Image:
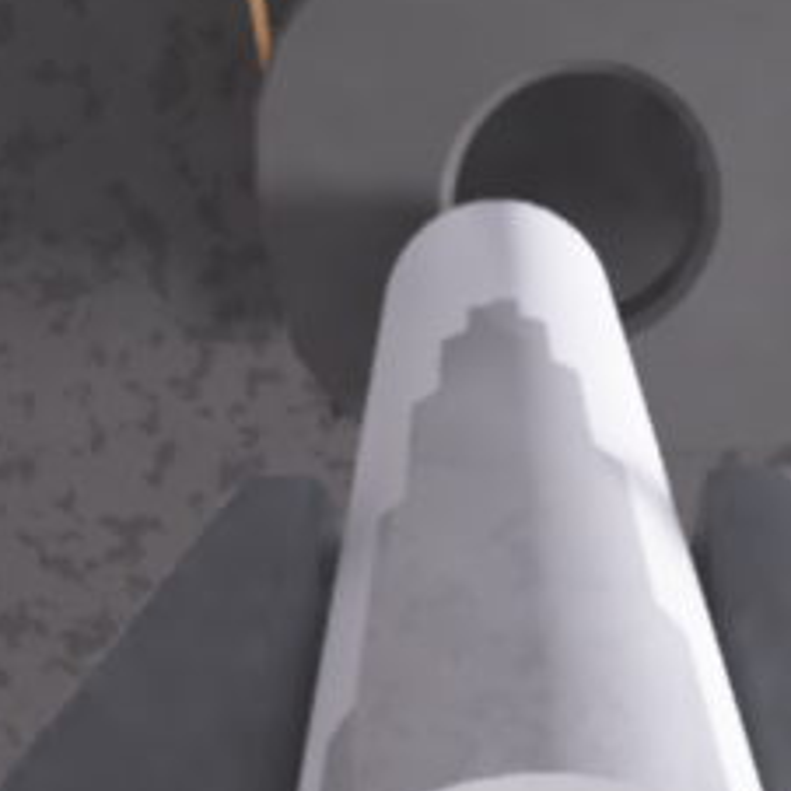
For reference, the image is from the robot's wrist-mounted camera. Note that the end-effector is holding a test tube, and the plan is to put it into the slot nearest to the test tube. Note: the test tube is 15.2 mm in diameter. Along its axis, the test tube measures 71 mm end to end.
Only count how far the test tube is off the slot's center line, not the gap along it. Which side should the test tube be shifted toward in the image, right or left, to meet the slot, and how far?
Right, 6.4 mm
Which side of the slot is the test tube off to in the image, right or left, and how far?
Left, 6.4 mm
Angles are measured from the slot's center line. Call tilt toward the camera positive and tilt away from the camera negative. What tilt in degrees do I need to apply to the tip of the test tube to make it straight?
+5.2°
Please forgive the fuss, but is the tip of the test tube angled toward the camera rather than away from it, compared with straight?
No
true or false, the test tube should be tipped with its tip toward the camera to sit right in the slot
true
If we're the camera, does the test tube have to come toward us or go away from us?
toward us
